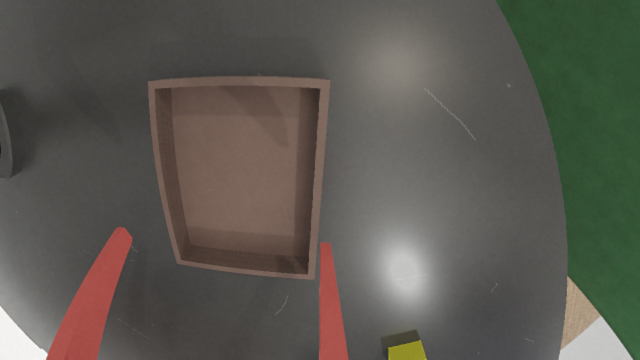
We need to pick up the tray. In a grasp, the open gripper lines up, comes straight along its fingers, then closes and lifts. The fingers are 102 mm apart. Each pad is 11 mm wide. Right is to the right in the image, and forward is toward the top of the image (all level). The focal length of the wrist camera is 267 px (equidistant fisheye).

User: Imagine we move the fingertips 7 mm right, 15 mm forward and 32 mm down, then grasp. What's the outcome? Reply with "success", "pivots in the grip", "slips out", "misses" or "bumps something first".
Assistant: success

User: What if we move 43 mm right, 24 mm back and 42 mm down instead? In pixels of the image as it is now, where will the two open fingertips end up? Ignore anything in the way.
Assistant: (228, 232) and (387, 235)
